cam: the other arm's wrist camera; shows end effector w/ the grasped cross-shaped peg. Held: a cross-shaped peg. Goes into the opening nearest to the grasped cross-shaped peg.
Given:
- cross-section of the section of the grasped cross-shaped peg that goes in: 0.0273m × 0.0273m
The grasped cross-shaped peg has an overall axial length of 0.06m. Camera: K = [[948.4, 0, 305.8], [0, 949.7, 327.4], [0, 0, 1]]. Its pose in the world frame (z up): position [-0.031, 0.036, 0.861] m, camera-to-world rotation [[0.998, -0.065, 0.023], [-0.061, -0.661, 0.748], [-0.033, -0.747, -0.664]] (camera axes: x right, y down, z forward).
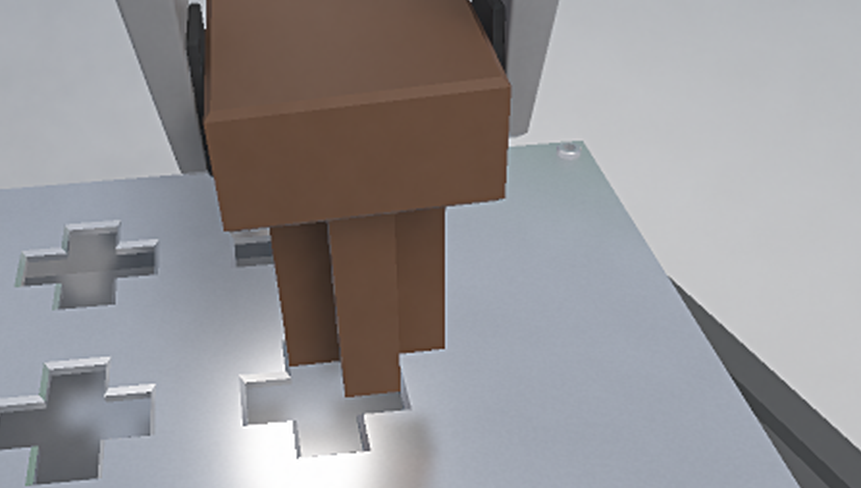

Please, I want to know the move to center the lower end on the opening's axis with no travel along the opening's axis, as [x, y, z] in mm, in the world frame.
[-7.6, 0.2, 0.0]

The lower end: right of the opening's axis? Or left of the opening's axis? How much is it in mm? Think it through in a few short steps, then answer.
Lower end at (364, 344), opening at (323, 392)
Gap along the axis ≈ 11.7 mm
Pushed straight in, it lands at (363, 390)
Its miss has a component of 40.4 px right
Scale that way ≈ 5.32 px/mm
Offset = 40.4 / 5.32 = 7.6 mm
Answer: 7.6 mm right

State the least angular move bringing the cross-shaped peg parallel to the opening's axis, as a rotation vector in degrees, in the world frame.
[0, 3, 0]

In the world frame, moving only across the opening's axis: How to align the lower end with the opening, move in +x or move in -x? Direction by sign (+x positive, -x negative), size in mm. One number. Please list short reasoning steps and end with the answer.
Move right ≈ -7.6 mm, along [1.00, -0.08, 0.00]
Move away from the camera ≈ -0.4 mm, along [0.08, 1.00, 0.00]
x: -7.6 × 1.0 + -0.4 × 0.08 = -7.6 mm
Answer: -7.6

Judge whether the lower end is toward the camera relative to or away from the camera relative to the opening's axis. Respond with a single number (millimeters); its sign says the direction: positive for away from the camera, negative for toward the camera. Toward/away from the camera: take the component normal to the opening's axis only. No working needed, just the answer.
0.4

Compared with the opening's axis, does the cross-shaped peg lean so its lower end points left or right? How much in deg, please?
3 degrees right

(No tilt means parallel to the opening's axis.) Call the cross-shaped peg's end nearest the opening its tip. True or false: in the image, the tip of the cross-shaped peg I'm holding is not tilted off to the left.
True

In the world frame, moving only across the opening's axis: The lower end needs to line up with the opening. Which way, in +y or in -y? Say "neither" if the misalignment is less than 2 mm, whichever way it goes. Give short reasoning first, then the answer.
Move right ≈ -7.6 mm, along [1.00, -0.08, 0.00]
Move away from the camera ≈ -0.4 mm, along [0.08, 1.00, 0.00]
y: -7.6 × -0.08 + -0.4 × 1.0 = 0.2 mm
Answer: neither

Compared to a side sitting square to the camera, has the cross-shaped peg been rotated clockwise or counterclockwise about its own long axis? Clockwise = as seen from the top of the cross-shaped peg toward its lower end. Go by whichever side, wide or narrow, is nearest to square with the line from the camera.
counterclockwise

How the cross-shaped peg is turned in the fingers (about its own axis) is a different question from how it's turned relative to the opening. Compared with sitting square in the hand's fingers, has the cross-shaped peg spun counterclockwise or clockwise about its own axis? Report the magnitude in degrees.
0 degrees

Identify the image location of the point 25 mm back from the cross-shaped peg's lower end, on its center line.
(356, 232)
